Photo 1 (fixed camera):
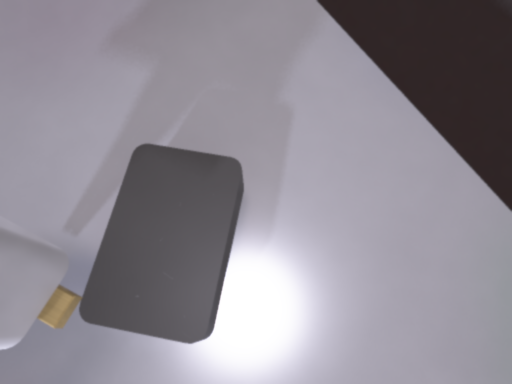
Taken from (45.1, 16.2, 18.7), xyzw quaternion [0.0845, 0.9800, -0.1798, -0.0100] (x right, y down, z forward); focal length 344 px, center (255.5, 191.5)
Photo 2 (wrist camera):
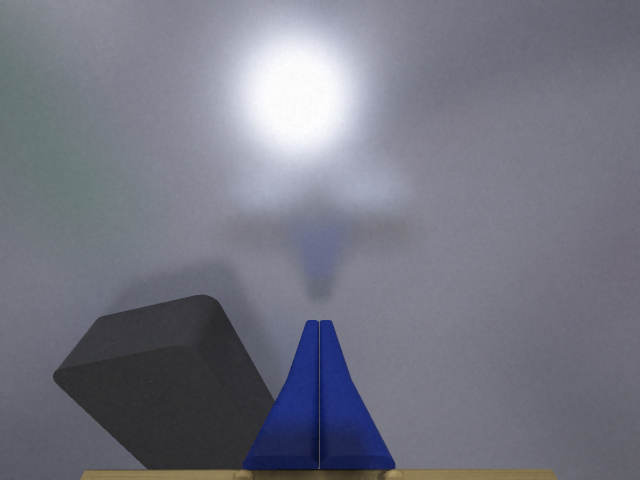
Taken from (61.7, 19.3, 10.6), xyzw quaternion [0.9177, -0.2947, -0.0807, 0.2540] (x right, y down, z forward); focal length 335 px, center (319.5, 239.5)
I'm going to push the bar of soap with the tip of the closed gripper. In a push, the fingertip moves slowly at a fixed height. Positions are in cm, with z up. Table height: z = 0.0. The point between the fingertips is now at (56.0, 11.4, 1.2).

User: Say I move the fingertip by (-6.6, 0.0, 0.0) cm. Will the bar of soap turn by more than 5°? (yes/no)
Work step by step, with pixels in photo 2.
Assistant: The push goes from (319, 332) to (198, 393).
In photo 2, it goes mostly left.
The center of mass is at (187, 399).
The push's line passes through the center of mass.
Pushing left, through the center of mass, slides it with almost no turn.
Answer: no
